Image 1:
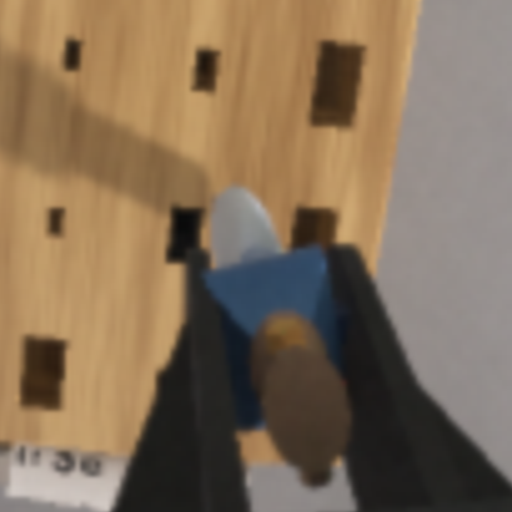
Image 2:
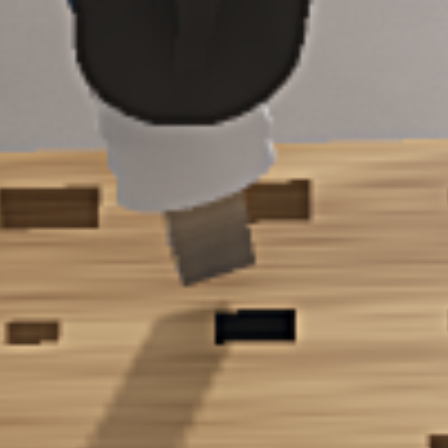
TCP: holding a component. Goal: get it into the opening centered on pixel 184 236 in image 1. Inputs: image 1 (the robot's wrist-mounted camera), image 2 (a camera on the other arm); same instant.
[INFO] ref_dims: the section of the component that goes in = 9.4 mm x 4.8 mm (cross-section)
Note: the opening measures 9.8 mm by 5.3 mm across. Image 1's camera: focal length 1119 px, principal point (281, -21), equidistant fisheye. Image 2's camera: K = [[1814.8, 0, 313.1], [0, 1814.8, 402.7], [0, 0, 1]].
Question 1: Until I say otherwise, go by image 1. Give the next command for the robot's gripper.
Tilt the component's back end 3° to the far side, pivoting on its tip. Twist it 19° clockwise, as seen from its back end. Shift the component 8.1 mm left and 2.3 mm to the far side. Then slide it straight in.

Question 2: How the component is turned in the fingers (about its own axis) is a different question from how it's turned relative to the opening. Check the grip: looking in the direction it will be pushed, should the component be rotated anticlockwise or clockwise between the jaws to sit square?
It should be rotated clockwise between the jaws.

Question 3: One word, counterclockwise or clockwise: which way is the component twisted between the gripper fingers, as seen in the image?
counterclockwise

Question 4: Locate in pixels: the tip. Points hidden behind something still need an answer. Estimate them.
(233, 220)

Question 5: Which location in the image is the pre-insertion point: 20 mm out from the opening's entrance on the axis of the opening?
(192, 284)

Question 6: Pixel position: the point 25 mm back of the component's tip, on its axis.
(252, 271)

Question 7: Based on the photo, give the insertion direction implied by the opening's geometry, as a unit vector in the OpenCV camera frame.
[-0.14, -0.13, 0.98]

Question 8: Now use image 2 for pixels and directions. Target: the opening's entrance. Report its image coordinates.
(254, 326)

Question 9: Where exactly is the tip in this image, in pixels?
(214, 263)

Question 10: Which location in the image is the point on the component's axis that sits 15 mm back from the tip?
(196, 176)

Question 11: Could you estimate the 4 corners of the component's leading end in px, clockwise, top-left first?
(174, 261), (243, 239), (254, 265), (184, 287)

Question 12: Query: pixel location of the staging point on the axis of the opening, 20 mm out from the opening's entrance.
(243, 212)

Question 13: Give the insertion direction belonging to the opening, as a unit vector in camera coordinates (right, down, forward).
[0.04, 0.61, 0.79]

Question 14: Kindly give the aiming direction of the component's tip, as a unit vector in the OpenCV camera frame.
[0.10, 0.61, 0.79]

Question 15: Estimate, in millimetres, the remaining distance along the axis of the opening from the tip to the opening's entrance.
3.9 mm

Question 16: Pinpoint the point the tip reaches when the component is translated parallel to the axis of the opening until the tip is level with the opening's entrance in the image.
(216, 284)

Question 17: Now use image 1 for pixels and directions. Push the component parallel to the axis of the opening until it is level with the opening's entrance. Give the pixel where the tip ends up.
(231, 212)

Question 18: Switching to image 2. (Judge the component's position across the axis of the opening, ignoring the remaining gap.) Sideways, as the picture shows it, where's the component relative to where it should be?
Too far left

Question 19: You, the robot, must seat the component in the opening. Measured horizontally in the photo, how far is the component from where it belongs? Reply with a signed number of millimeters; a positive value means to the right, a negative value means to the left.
-4.1 mm
